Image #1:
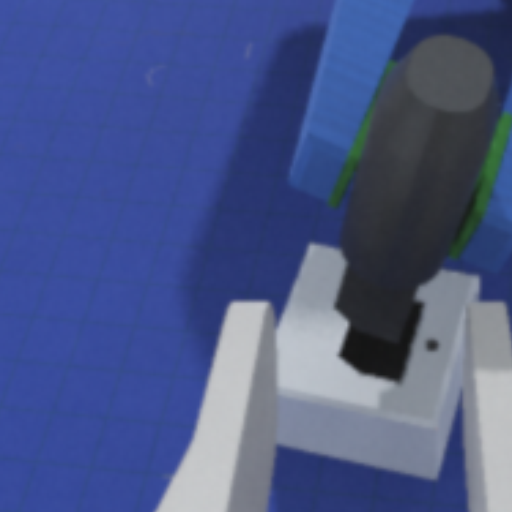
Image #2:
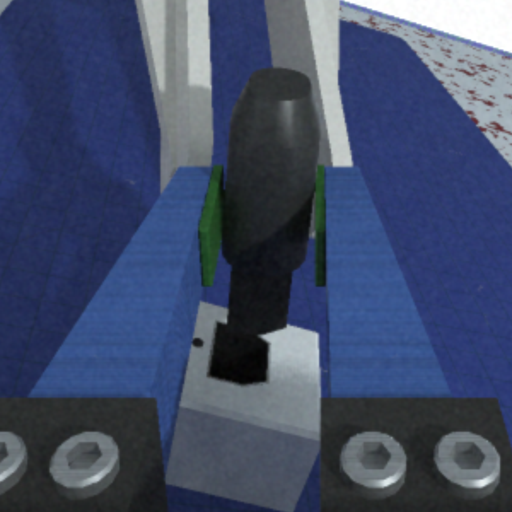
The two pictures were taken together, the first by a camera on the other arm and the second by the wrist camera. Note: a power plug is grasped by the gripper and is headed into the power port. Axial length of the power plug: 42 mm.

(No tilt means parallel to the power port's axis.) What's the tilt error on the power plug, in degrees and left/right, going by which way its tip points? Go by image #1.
14° left
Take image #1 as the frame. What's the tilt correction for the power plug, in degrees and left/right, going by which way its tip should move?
14° right
